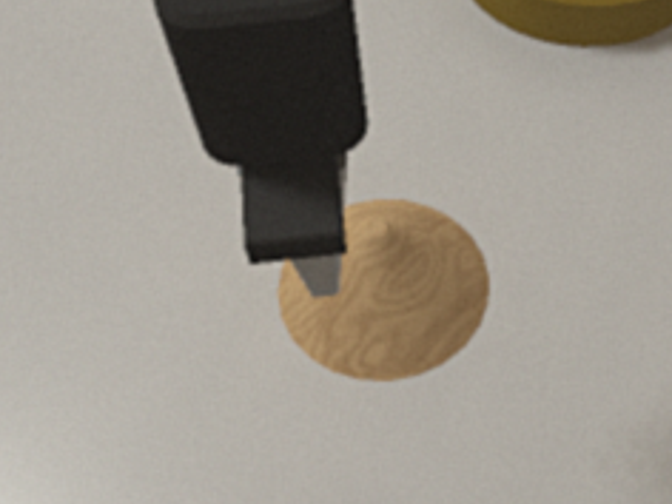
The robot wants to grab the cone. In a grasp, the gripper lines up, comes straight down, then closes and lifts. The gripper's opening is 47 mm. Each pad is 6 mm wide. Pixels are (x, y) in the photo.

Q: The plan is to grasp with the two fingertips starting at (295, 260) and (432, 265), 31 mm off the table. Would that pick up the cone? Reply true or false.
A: false
